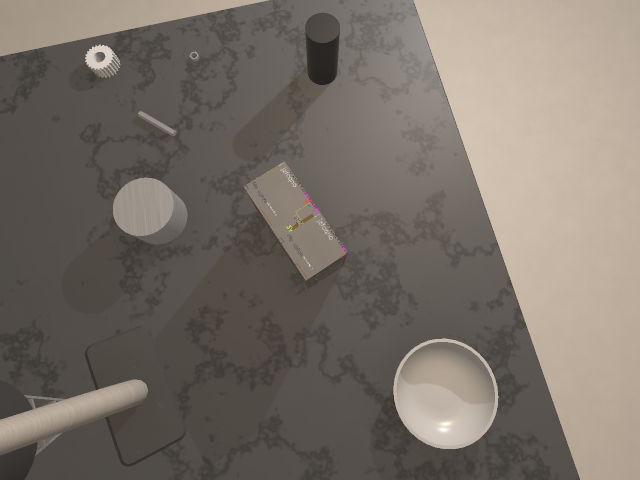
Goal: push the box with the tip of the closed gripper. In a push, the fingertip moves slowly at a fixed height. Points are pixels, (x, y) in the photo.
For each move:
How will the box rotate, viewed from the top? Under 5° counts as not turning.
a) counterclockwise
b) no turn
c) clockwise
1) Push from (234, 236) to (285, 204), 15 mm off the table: c
